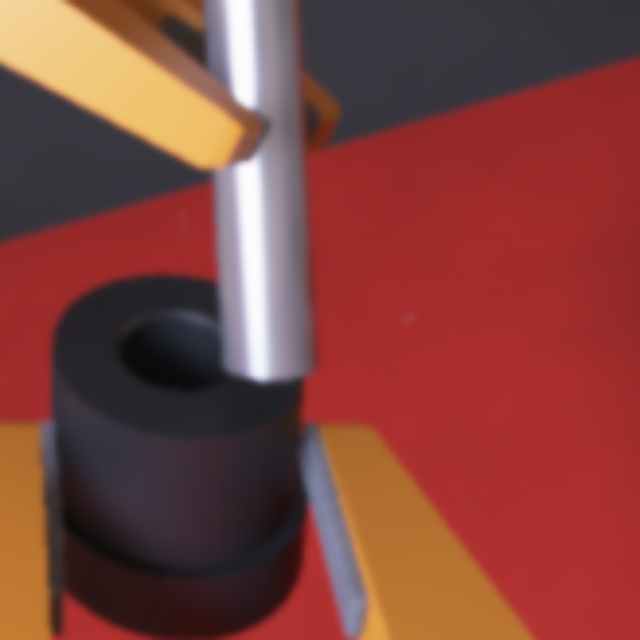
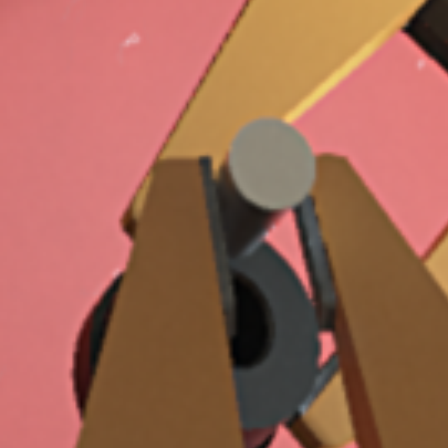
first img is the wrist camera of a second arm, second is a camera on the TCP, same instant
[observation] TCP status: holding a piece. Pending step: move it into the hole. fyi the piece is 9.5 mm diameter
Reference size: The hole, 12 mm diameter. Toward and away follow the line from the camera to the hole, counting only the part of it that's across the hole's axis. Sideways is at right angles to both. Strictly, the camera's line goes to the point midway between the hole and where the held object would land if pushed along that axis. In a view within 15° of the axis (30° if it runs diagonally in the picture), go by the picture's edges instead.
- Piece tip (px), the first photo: [271, 365]
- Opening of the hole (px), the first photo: [177, 348]
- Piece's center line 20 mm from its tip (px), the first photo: [259, 161]
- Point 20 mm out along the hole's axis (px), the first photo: [185, 183]
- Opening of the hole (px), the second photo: [229, 316]
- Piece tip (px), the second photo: [230, 221]
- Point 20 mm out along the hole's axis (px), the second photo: [289, 249]
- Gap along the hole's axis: 3.9 mm
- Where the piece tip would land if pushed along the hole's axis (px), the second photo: [219, 233]
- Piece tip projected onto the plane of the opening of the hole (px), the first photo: [268, 398]
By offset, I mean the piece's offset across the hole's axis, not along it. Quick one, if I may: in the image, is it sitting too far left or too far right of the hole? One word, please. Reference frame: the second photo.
left
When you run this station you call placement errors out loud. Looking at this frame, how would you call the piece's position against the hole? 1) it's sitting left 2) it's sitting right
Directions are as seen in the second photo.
1
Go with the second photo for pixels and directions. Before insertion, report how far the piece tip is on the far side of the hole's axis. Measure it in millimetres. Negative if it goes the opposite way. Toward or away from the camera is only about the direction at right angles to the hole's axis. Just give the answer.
8.1
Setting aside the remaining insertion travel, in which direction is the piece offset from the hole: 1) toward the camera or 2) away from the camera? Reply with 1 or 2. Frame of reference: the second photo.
2
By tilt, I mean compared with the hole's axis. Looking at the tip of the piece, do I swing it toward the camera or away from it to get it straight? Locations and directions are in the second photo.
Toward
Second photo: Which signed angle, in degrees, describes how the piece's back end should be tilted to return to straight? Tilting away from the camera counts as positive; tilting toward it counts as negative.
+25°
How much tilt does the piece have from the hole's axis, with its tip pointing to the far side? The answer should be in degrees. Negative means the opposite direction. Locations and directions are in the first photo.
-24
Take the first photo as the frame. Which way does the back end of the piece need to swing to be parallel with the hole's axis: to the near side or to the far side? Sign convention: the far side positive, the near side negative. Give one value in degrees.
-24
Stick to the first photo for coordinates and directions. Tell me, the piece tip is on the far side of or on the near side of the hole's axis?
Near side
